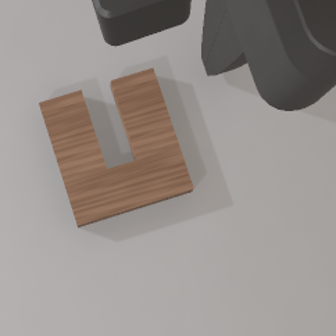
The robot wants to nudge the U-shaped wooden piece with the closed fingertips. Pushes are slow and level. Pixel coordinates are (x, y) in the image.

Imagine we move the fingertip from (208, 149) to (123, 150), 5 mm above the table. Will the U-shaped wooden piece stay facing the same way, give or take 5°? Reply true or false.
true
